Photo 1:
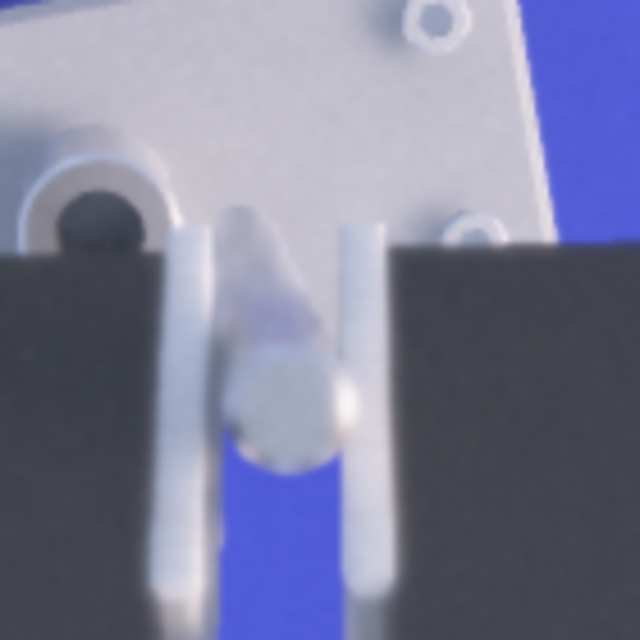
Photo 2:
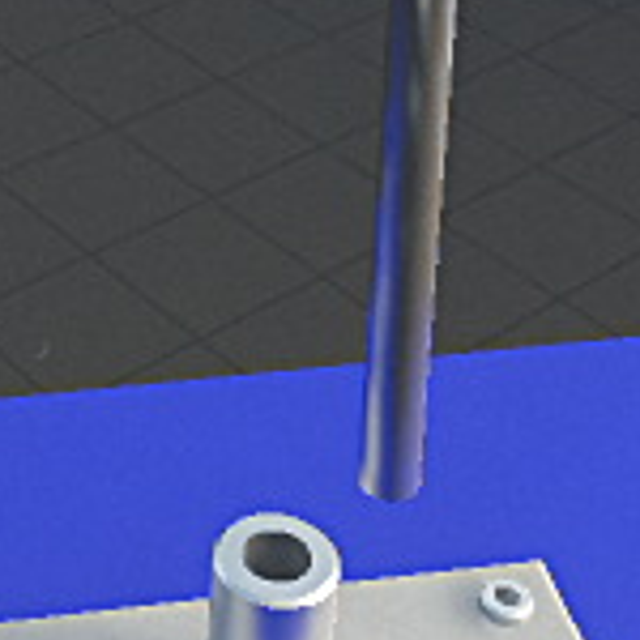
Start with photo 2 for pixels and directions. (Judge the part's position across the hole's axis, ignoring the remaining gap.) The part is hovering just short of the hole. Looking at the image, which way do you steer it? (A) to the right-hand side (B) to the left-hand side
B
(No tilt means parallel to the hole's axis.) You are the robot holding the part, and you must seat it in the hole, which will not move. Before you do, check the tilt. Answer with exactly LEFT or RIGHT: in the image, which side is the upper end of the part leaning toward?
LEFT
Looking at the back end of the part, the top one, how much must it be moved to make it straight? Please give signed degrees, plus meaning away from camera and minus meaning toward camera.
-3.2°
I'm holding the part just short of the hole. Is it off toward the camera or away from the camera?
It's off away from the camera.
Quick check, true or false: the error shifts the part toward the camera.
False
